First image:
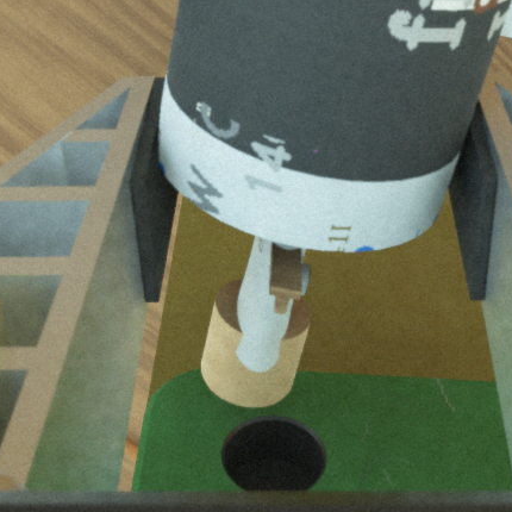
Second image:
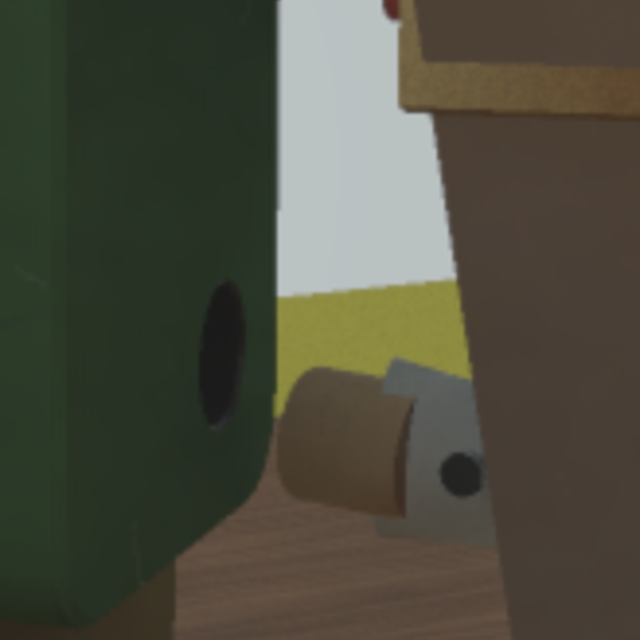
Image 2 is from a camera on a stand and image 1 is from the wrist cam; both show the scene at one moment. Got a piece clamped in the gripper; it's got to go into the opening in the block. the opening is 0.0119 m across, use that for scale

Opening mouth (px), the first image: (274, 455)
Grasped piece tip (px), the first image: (246, 375)
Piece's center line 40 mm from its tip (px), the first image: (319, 86)
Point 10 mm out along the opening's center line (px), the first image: (278, 395)
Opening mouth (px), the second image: (222, 354)
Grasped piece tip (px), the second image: (304, 431)
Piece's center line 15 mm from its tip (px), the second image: (471, 463)
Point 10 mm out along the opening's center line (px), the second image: (338, 364)
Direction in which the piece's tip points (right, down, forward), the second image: [-0.84, -0.13, 0.53]
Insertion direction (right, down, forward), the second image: [-0.91, -0.06, 0.41]
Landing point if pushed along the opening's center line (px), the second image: (236, 425)
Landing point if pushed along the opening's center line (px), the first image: (244, 410)

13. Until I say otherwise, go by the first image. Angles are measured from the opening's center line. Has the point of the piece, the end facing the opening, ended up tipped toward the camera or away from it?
Toward the camera

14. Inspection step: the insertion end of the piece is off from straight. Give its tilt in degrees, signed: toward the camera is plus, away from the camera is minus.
3°

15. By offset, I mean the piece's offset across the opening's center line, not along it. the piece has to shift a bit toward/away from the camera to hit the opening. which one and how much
toward, 7 mm

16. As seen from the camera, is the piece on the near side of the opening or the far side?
far

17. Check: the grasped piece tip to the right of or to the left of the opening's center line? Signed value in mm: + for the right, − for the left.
-4

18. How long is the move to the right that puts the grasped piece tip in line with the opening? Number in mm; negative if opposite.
+4

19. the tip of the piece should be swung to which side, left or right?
right

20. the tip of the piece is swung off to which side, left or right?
left
